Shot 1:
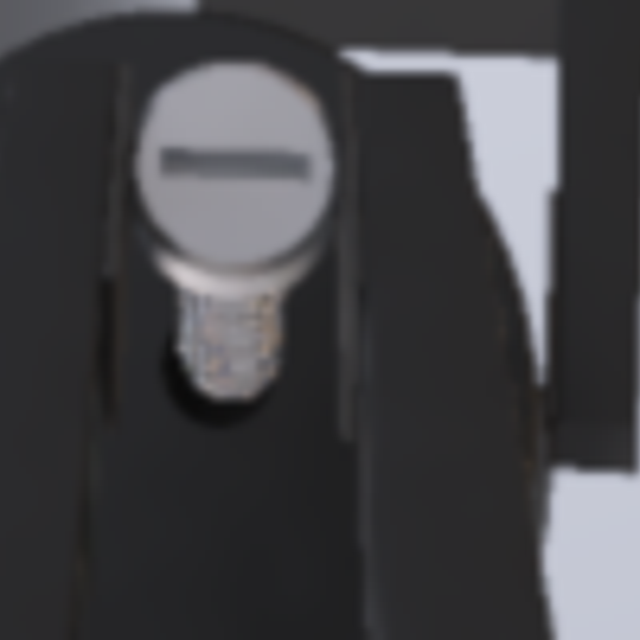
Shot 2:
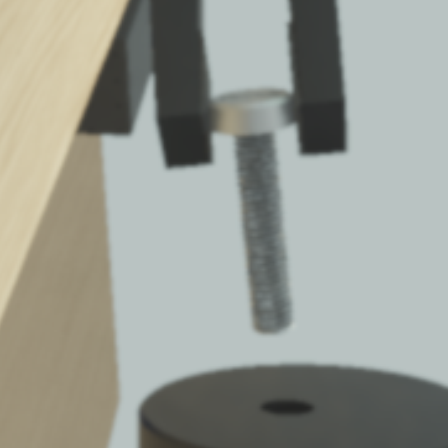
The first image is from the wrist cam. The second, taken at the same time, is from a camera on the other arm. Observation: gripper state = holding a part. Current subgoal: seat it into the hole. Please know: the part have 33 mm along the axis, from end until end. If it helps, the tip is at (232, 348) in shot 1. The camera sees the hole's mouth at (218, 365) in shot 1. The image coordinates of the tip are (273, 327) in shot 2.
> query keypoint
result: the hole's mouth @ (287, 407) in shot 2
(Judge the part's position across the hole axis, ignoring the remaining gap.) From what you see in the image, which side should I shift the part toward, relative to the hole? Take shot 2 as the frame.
The right
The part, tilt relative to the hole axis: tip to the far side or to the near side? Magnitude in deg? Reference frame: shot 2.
Far side, 10.1°
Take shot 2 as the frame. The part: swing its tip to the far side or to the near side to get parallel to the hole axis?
Near side
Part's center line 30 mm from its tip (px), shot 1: (234, 180)
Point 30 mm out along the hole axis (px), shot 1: (157, 306)
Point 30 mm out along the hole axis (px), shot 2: (291, 190)
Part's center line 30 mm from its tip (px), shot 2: (252, 114)
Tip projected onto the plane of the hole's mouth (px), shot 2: (271, 406)
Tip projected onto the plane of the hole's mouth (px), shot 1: (250, 368)
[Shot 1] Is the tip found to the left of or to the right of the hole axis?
Right
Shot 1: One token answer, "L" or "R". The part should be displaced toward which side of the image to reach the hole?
L
